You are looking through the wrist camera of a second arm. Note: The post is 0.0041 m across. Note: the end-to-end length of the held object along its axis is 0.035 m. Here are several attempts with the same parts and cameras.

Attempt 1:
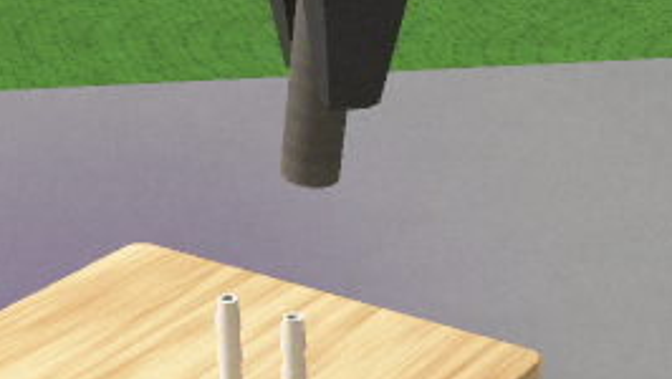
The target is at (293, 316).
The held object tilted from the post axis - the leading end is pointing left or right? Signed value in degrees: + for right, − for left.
-6
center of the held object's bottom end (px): (309, 176)
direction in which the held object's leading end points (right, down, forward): [-0.21, 0.86, 0.46]

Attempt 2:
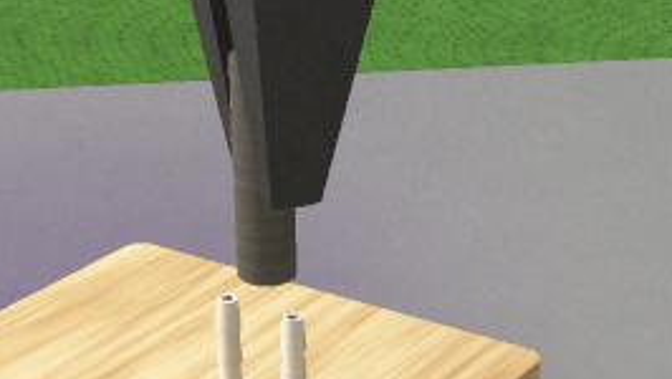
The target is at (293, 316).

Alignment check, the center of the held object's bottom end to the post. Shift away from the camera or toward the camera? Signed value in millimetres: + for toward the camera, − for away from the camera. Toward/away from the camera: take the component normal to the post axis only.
-3.9

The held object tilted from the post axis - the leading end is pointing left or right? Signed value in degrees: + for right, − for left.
0
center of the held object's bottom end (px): (267, 275)
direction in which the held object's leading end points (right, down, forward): [-0.10, 0.88, 0.46]

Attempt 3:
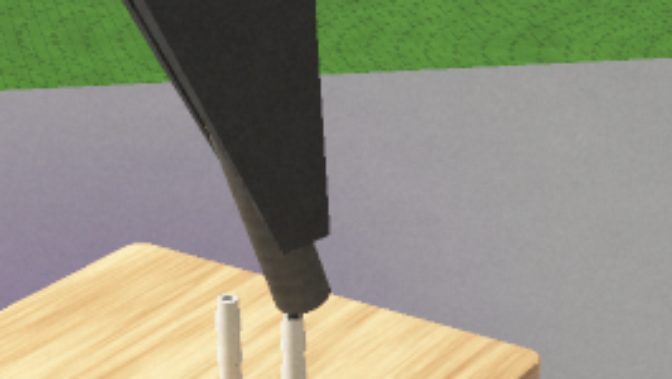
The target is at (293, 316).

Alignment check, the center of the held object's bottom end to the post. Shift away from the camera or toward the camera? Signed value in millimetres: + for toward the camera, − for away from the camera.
0.7

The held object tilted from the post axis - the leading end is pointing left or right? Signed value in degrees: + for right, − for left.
15
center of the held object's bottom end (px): (303, 297)
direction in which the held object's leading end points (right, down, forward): [0.12, 0.74, 0.66]

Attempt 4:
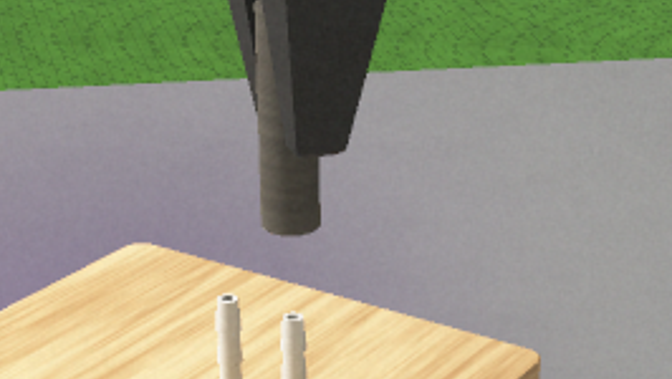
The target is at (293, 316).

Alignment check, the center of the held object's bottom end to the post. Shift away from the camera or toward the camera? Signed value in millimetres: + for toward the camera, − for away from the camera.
0.0

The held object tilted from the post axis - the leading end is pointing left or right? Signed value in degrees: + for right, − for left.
0
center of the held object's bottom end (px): (290, 225)
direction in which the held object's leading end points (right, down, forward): [-0.10, 0.88, 0.46]

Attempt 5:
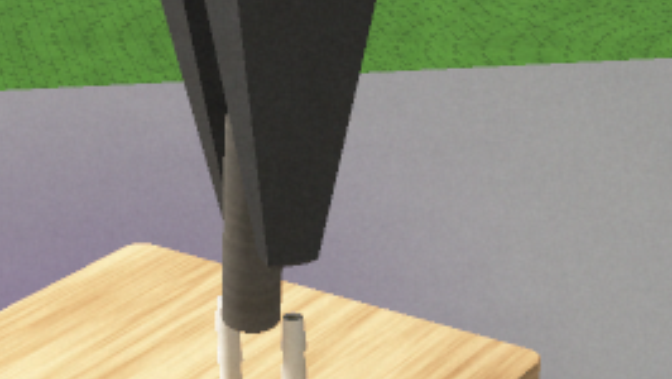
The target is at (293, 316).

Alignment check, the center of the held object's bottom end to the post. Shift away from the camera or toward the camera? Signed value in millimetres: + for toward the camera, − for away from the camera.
-1.8

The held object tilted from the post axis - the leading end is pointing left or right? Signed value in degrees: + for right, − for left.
-3
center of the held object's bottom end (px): (251, 318)
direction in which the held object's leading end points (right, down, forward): [-0.18, 0.80, 0.57]

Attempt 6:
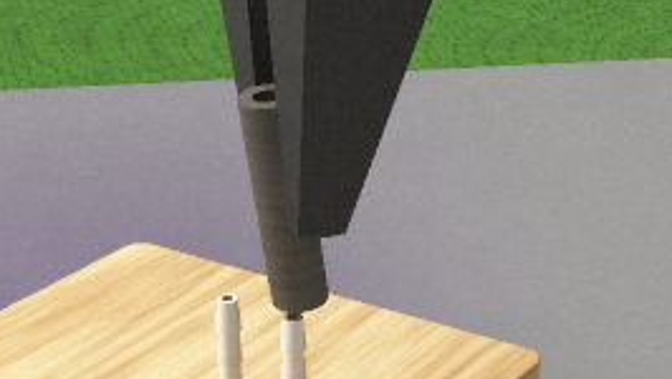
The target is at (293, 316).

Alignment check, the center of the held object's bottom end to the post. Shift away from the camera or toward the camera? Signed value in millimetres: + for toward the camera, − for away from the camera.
1.2

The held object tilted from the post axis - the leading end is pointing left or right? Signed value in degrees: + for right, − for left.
7
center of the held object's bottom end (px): (300, 300)
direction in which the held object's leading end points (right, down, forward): [0.00, 0.84, 0.55]
